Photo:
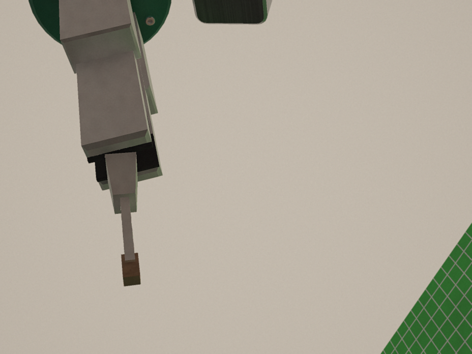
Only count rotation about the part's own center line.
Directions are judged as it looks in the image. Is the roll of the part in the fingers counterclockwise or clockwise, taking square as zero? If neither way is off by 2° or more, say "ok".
clockwise
